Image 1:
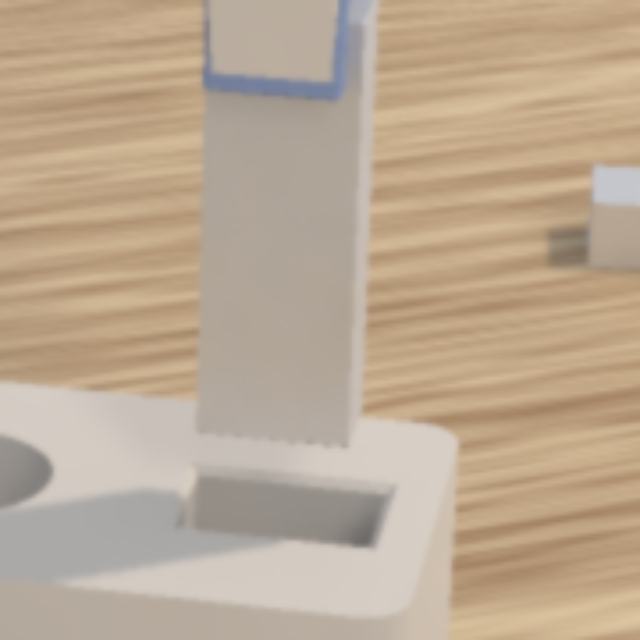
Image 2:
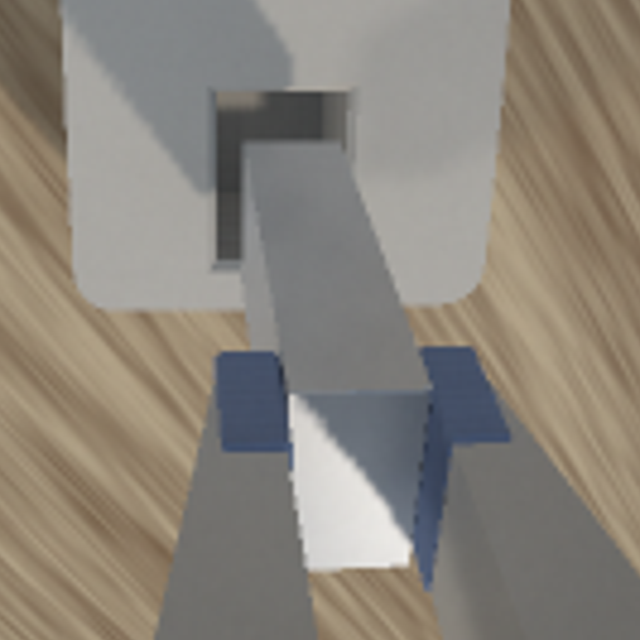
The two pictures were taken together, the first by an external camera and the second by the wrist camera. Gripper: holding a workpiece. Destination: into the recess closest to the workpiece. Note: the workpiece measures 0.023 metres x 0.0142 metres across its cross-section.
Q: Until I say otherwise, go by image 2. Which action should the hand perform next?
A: It's lined up and straight, so slide it straight in.
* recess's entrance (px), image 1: (281, 504)
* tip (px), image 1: (279, 421)
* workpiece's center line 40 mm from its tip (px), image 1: (287, 172)
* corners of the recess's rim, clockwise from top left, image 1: (198, 467), (387, 486), (368, 544), (172, 523)
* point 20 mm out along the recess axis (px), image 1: (285, 383)
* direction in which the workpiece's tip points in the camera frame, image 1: [-0.02, 0.95, 0.32]
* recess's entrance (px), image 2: (281, 181)
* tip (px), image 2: (289, 213)
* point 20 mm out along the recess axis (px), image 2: (295, 235)
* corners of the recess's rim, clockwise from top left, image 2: (217, 94), (349, 93), (341, 261), (216, 264)
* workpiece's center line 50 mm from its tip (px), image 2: (332, 398)
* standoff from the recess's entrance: 13.8 mm
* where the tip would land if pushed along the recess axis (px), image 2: (280, 177)
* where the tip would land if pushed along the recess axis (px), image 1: (276, 504)
